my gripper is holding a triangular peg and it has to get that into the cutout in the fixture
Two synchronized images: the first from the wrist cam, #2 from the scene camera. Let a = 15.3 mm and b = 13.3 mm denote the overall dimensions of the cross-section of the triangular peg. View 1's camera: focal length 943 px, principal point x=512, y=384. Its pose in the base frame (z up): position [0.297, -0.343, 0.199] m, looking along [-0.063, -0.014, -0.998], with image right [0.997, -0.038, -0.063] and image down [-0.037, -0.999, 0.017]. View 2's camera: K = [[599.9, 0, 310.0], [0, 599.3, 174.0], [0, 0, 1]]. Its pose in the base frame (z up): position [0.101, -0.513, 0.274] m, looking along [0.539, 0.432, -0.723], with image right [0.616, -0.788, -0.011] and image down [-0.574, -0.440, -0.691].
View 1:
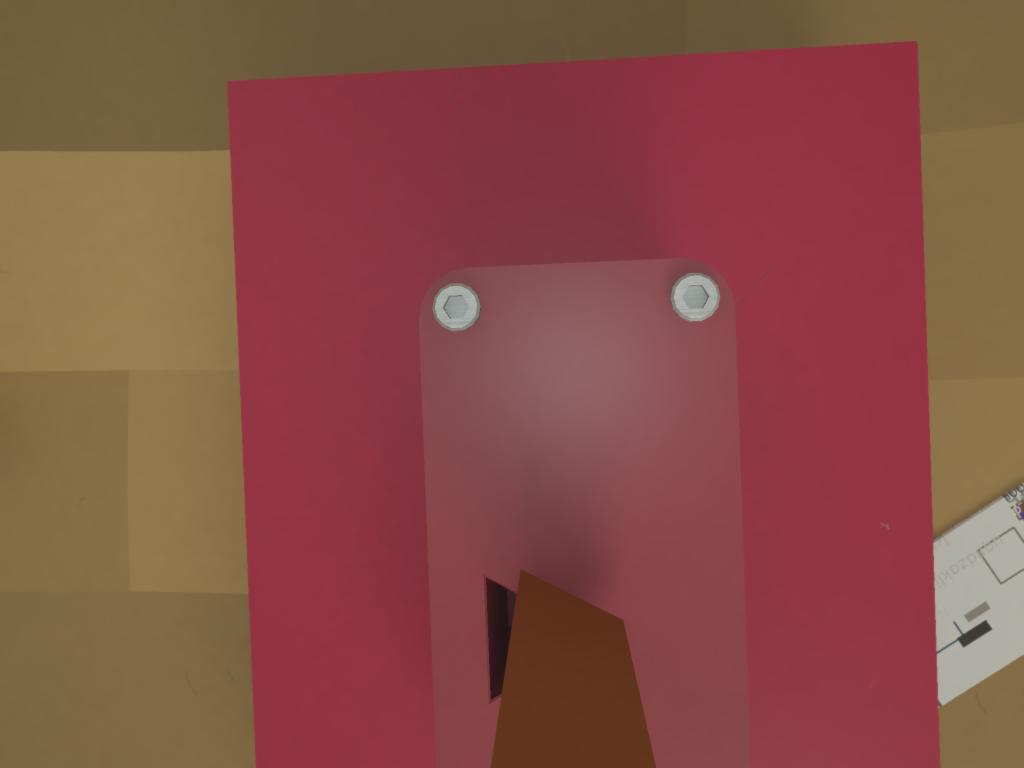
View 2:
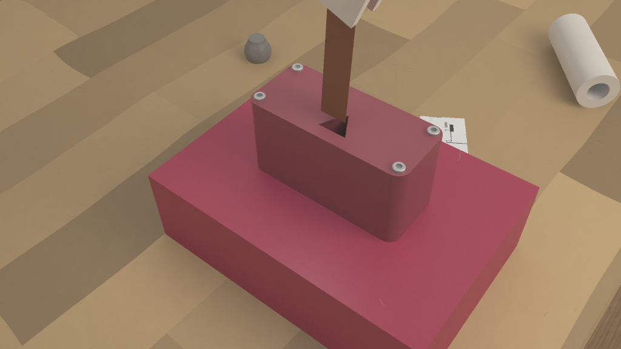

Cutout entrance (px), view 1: x=523, y=638
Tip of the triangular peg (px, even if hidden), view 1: x=557, y=622
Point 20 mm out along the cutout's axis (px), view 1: x=515, y=687
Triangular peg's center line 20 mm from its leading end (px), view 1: x=557, y=677
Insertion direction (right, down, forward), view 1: [0.06, -0.02, 1.00]
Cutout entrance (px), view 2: x=337, y=125
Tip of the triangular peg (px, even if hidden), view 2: x=337, y=113
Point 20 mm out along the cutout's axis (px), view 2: x=337, y=94
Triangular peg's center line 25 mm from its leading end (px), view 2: x=341, y=74
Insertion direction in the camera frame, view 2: [0.01, 0.69, 0.72]
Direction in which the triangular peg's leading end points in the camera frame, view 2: [-0.03, 0.68, 0.73]
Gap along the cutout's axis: 3.3 mm
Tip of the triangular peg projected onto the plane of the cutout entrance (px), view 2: x=337, y=118
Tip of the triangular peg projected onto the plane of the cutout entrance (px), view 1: x=557, y=615
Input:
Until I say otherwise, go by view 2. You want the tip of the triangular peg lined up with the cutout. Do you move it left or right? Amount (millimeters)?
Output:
Left, 0.2 mm
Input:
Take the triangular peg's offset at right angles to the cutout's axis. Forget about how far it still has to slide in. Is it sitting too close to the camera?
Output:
No
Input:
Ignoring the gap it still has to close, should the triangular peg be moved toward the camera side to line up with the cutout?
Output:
Yes
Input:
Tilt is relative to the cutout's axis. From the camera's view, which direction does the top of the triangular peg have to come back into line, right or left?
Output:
Left
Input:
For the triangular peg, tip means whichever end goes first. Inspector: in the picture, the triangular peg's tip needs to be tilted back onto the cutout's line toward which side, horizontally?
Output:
Right
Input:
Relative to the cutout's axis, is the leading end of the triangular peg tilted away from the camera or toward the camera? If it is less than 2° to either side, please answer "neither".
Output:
neither
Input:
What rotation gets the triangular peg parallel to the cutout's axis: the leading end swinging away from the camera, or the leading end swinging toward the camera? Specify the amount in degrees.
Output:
Toward, 1°
